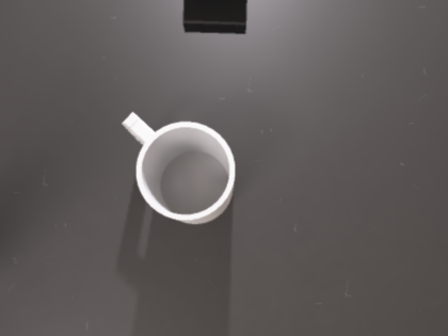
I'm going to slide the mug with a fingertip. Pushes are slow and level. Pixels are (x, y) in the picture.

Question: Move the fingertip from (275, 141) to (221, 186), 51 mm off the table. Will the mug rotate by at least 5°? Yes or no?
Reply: Yes
